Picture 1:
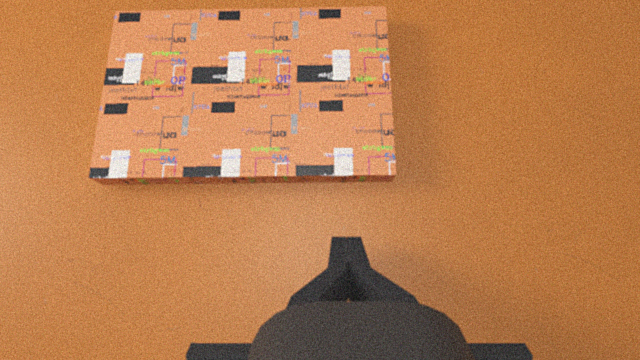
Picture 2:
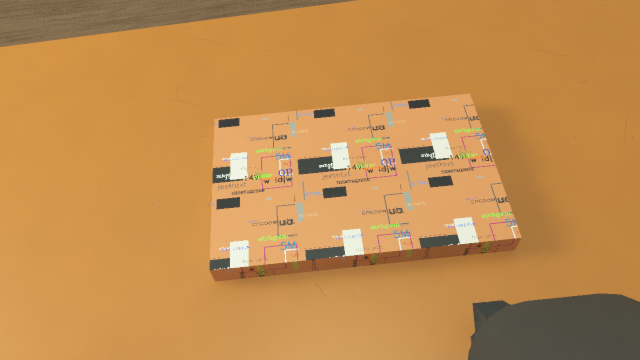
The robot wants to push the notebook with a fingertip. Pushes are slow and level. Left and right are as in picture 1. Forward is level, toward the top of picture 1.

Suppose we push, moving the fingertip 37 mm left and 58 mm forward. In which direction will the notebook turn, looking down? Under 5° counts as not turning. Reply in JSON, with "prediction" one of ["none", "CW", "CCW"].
{"prediction": "none"}
